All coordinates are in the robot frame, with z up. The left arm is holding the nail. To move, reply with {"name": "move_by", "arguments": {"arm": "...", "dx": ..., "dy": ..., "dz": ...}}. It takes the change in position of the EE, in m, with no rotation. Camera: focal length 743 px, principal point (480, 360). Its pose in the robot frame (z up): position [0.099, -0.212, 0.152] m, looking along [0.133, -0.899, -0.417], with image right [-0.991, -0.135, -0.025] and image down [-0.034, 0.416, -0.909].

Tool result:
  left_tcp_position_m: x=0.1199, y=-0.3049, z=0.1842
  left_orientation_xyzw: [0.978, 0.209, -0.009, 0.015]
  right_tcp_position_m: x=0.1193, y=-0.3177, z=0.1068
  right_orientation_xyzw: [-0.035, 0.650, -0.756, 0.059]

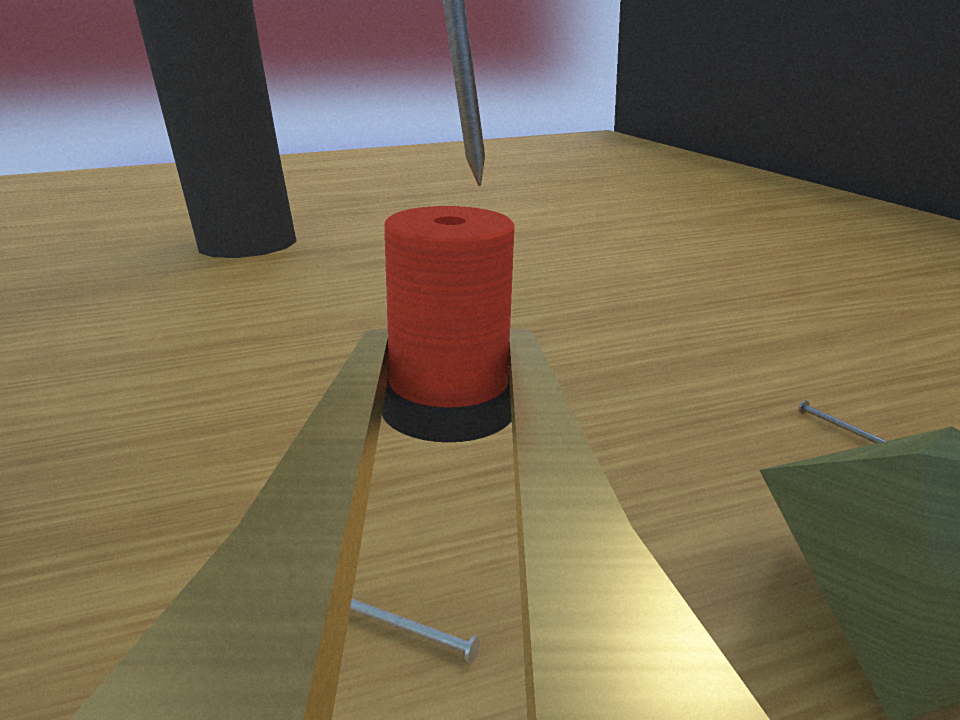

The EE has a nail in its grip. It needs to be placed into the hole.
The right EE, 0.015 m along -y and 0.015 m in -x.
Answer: {"name": "move_by", "arguments": {"arm": "right", "dx": -0.0150, "dy": -0.0150, "dz": 0.0000}}

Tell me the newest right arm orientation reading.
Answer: [-0.035, 0.650, -0.756, 0.059]

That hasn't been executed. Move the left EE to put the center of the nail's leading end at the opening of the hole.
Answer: {"name": "move_by", "arguments": {"arm": "left", "dx": 0.0050, "dy": -0.0044, "dz": -0.0058}}
